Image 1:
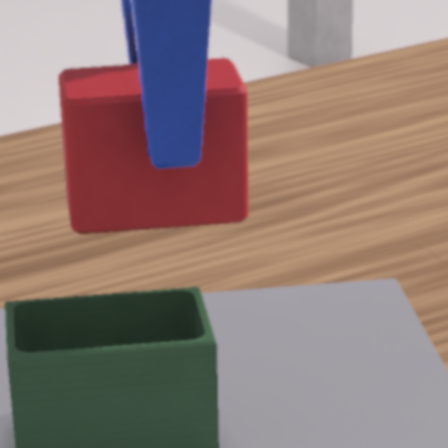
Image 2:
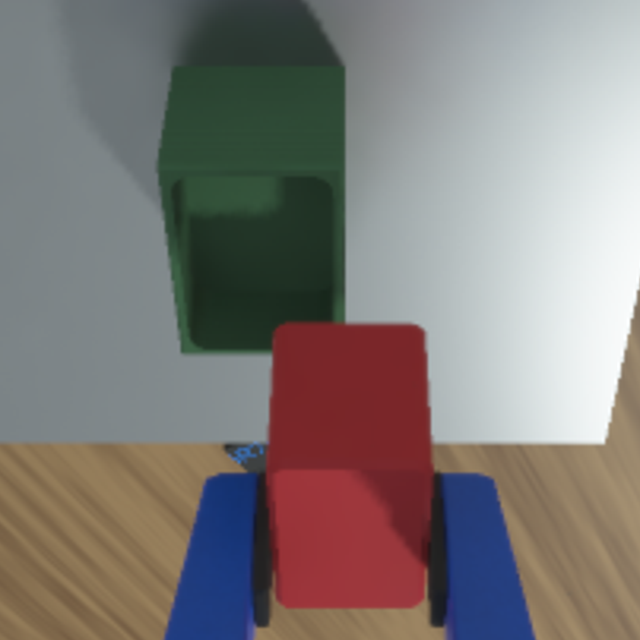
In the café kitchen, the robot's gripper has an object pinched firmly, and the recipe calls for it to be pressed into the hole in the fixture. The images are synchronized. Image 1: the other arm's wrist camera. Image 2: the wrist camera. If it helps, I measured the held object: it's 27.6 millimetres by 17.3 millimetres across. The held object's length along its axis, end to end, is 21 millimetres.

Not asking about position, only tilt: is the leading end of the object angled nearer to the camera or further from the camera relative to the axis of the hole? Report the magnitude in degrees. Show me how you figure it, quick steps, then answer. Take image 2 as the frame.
If it were straight, the object would be seen about 49° from end-on
It's seen about 49° from end-on
Its rear end leans 49 - 49 = 0°
Final answer: 0°
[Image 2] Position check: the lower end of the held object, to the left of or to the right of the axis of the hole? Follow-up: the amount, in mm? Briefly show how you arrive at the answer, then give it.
Leading end at (349, 398), hole at (257, 268)
Gap along the axis ≈ 13.1 mm
Pushed straight in, it lands at (349, 321)
Its miss has a component of 94.1 px to the right
Scale that way ≈ 8.0 px/mm
Offset = 94.1 / 8.0 = 11.8 mm
Final answer: 11.8 mm right
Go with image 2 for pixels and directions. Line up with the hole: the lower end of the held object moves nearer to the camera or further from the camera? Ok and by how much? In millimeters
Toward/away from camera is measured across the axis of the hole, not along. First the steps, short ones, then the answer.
Image 2: leading end at (349, 398), hole at (257, 268)
Image 1: leading end at (156, 210), hole at (107, 320)
Let g be the gap along the axis, d the offset away from image 2's camera, and s the offset to the right in image 2
s ≈ 11.8 mm
In image 2 it looks 14.9 mm out along the axis: 0.68 g + 0.73 d - 0.04 s = 14.9
In image 1 it looks 8.7 mm across the axis (right is positive): 1.0 d = 8.7
Solving: g = 13.3 mm, d = 8.7 mm
Final answer: 8.7 mm nearer
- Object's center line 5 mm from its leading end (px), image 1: (154, 180)
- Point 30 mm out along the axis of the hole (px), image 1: (96, 133)
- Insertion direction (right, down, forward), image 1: [0.04, 0.85, 0.52]
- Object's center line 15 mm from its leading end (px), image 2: (349, 498)
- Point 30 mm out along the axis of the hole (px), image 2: (243, 460)
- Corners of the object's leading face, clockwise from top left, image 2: (280, 323), (419, 323), (411, 465), (288, 465)
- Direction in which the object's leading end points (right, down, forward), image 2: [0.00, -0.71, 0.70]
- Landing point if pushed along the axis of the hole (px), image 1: (159, 287)
